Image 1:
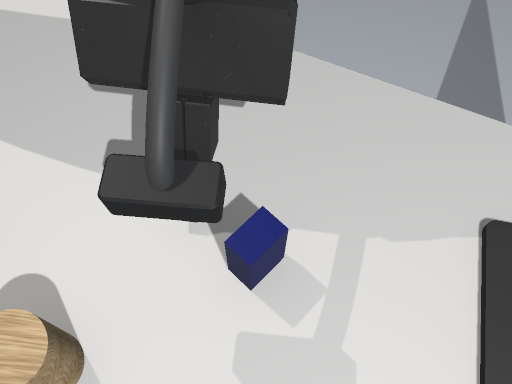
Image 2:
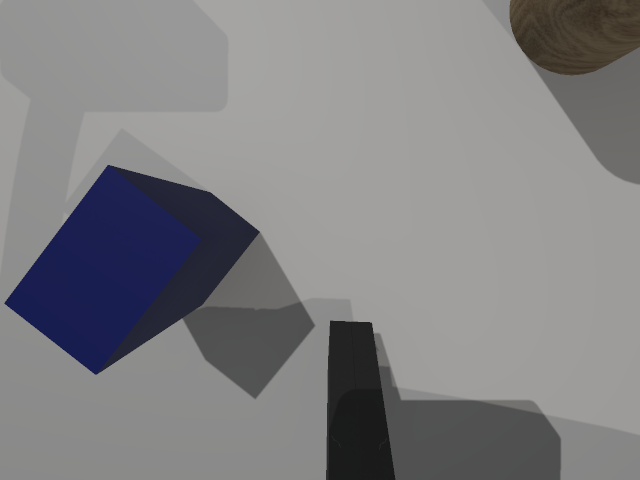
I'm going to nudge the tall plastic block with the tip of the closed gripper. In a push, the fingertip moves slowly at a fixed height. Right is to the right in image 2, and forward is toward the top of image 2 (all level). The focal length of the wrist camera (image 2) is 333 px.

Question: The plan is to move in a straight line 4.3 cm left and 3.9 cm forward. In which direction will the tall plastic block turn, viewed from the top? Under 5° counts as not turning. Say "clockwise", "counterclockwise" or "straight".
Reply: counterclockwise

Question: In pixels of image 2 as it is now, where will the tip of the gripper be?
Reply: (230, 237)

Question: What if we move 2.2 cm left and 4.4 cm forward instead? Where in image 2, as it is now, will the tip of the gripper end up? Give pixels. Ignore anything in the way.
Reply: (289, 223)

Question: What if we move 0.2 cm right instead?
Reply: (353, 342)
